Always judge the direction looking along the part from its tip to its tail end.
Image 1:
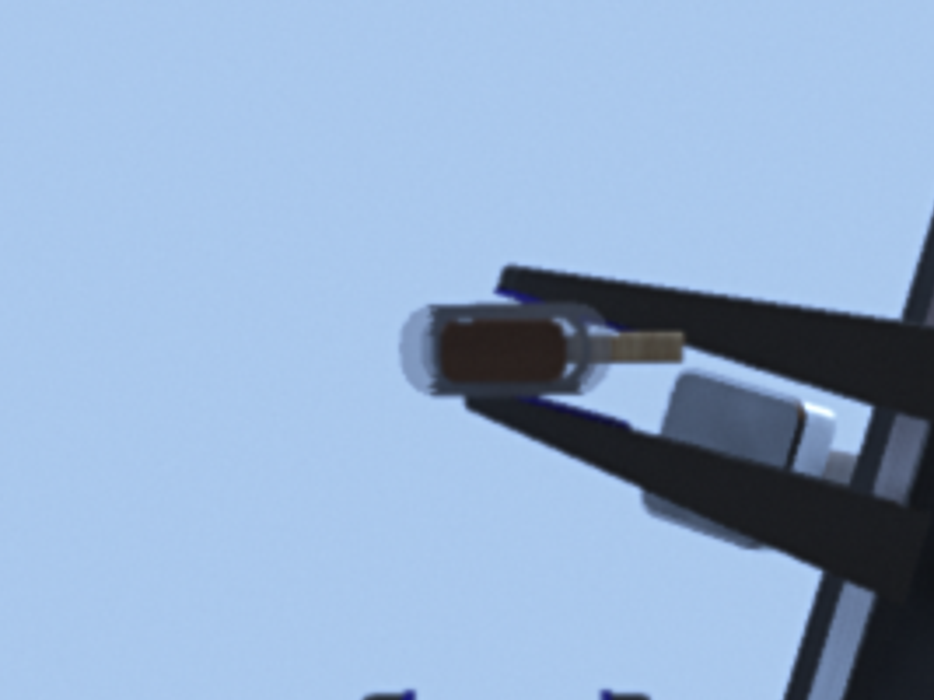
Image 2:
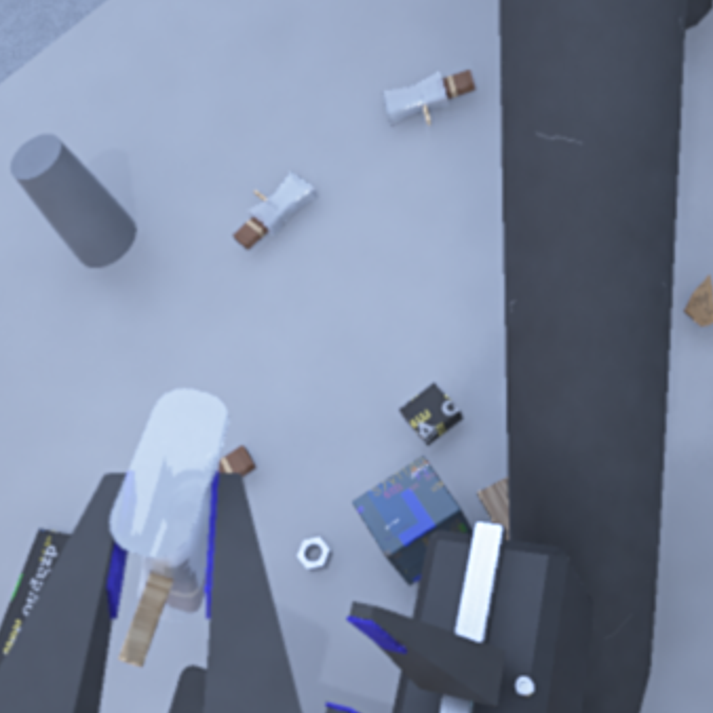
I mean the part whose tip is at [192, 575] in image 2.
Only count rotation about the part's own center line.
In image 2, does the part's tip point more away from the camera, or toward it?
away

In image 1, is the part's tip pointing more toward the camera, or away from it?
toward

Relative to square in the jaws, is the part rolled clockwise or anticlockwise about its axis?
anticlockwise

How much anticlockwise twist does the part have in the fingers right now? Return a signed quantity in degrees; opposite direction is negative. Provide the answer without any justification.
17
